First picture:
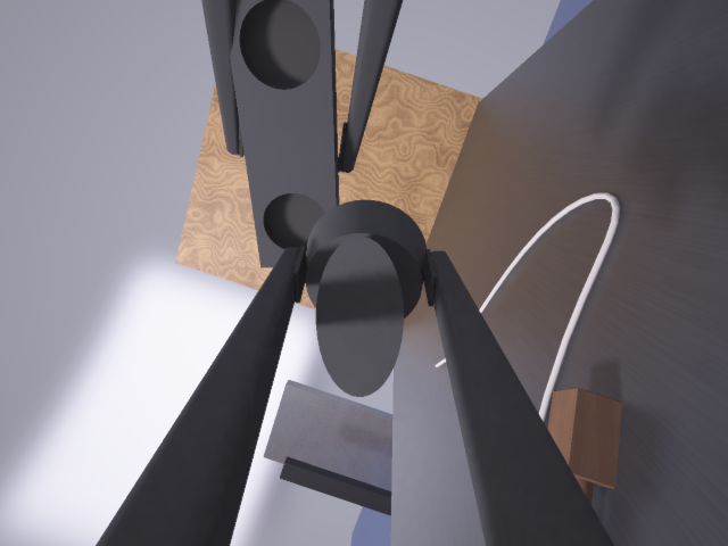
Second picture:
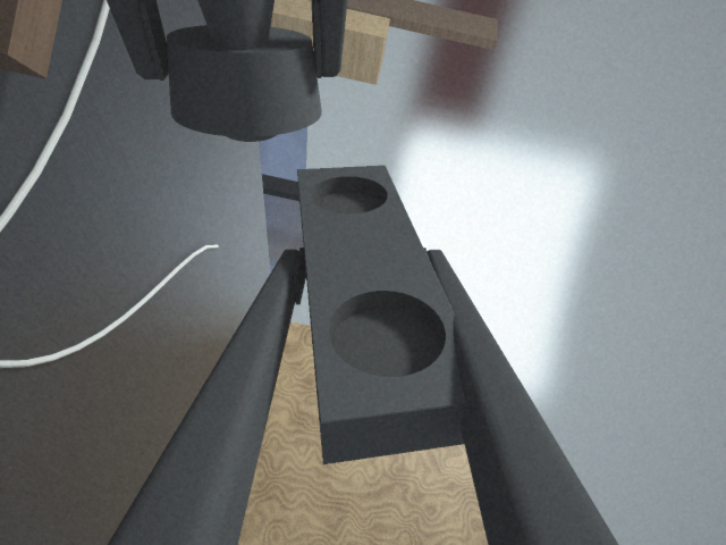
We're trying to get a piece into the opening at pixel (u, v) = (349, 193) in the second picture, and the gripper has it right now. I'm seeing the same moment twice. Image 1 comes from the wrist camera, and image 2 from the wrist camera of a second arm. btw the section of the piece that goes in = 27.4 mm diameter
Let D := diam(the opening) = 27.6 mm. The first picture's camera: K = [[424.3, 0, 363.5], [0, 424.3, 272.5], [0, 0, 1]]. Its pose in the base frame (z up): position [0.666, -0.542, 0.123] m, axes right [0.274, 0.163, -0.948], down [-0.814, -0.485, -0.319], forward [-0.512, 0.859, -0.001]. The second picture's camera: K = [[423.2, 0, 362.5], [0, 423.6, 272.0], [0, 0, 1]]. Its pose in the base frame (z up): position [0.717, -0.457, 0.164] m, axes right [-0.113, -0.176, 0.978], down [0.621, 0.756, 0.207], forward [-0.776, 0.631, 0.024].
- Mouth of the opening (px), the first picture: [295, 223]
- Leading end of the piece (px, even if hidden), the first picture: [367, 247]
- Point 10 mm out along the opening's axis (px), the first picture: [292, 234]
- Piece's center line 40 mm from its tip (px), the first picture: [360, 312]
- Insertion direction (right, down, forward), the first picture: [0.01, -0.53, 0.85]
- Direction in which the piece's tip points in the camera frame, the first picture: [0.05, -0.53, 0.85]
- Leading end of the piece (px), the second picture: [251, 131]
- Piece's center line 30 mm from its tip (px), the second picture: [239, 18]
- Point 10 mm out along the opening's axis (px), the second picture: [349, 167]
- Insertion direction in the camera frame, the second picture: [-0.02, 0.78, 0.63]
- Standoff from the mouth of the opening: 24.5 mm
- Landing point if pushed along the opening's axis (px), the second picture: [261, 202]
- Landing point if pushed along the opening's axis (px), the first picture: [367, 219]

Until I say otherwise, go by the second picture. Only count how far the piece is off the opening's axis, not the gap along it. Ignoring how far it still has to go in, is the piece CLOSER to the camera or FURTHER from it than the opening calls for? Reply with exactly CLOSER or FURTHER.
CLOSER

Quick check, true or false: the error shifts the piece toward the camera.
True

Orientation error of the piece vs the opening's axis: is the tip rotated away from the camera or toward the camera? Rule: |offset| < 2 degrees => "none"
none

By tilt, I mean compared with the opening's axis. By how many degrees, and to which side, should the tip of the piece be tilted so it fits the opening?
2° to the right

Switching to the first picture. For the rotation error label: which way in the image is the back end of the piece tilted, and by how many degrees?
Left, 2°

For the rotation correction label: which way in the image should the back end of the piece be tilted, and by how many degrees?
Right, 2°
